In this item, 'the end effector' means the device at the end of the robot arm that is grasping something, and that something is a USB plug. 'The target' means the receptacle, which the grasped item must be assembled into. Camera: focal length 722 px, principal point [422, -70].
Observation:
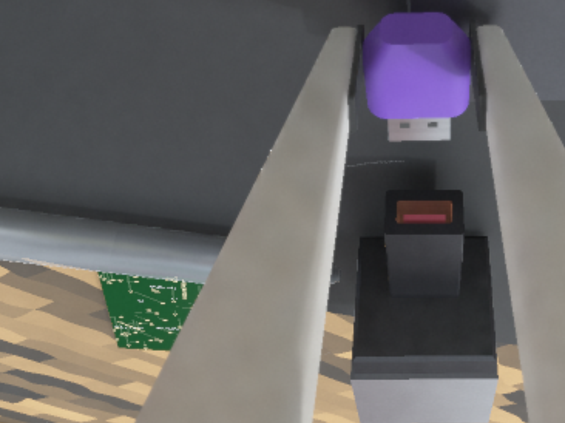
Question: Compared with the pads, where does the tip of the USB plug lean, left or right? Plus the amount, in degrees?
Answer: Right, 1°

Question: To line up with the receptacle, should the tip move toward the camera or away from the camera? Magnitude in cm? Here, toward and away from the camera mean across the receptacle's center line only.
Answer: 0.00 cm

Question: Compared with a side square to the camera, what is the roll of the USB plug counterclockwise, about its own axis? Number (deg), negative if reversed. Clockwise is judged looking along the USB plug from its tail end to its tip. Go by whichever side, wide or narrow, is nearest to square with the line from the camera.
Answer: -1
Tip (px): [419, 130]
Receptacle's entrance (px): [424, 211]
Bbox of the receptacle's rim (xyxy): [396, 200, 452, 223]
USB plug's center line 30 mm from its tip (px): [416, 34]
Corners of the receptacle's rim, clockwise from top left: [396, 200], [451, 200], [452, 222], [396, 223]
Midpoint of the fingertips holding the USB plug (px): [416, 39]
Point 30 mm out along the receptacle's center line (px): [424, 142]
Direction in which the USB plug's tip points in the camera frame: [0.01, 0.73, 0.68]
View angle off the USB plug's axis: 31°
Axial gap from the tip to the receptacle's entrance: 3.41 cm
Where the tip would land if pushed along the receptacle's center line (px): [419, 211]
